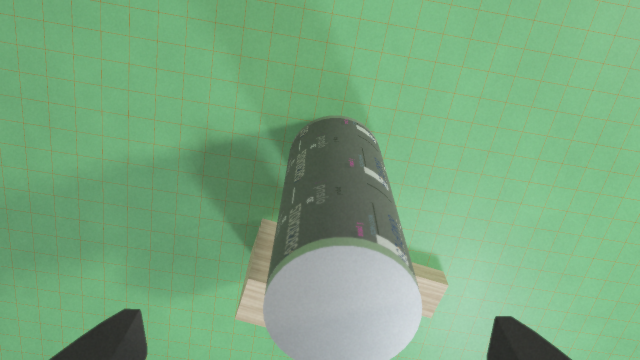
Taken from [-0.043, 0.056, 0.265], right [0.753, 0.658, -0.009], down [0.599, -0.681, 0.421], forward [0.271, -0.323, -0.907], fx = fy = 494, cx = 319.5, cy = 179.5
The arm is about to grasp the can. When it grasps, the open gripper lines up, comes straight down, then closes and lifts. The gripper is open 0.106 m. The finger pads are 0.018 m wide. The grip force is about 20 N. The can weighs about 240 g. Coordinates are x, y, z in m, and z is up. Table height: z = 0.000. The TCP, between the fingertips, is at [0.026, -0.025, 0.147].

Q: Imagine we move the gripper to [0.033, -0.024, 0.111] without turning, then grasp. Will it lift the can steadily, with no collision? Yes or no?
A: Yes

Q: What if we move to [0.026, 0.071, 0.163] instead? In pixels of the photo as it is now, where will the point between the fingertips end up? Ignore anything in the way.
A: [609, 127]
